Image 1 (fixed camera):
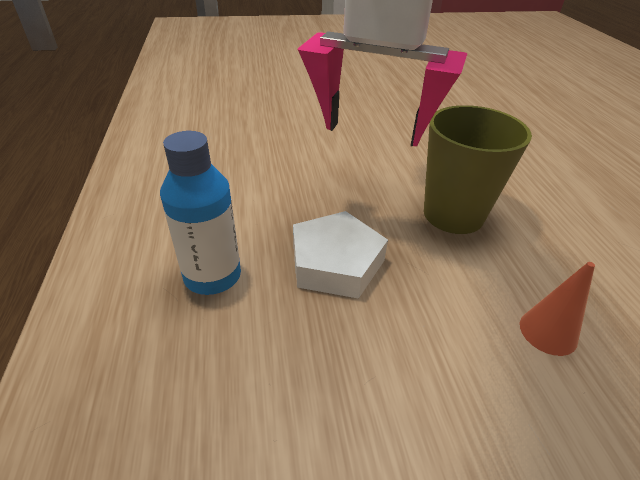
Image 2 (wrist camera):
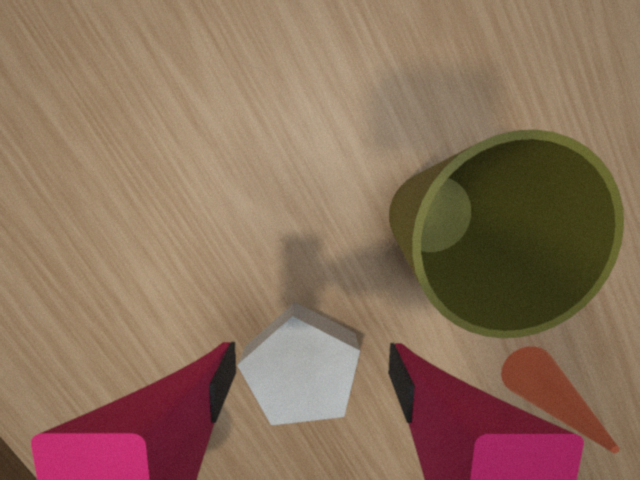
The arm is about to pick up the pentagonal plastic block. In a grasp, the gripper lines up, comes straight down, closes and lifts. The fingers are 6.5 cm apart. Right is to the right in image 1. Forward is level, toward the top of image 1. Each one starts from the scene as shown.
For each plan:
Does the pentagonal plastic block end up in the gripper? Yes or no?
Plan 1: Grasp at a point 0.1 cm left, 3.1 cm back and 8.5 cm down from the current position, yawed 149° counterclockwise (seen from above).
Yes
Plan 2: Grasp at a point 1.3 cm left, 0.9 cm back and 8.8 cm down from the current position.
No
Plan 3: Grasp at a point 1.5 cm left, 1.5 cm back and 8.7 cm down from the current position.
No
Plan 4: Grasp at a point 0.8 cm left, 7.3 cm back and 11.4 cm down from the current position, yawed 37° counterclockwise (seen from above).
No
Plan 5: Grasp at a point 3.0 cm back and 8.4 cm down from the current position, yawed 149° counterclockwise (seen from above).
Yes
